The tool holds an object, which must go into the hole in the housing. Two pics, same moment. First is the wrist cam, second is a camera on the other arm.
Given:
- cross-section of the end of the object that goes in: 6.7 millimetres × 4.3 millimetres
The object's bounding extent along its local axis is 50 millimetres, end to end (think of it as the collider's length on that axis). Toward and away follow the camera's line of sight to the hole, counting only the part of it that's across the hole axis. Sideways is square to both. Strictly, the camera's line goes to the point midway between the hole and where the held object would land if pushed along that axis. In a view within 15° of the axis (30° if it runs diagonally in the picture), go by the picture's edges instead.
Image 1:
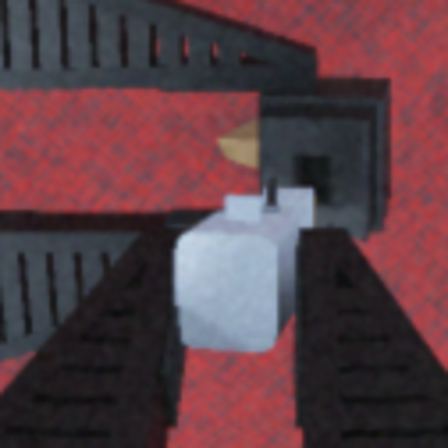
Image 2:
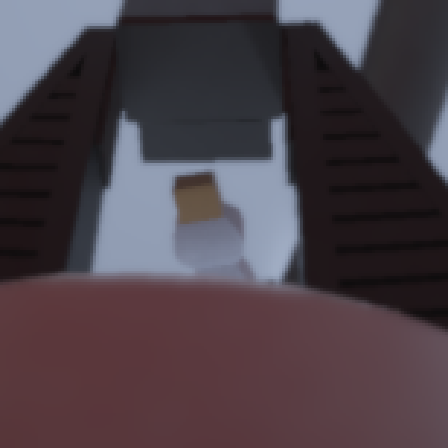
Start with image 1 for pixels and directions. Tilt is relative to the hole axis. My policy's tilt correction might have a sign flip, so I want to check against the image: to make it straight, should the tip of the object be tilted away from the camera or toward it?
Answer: The tip should be tilted toward the camera.
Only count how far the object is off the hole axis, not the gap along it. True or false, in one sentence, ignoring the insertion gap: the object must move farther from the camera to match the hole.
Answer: False, it must not move farther from the camera.
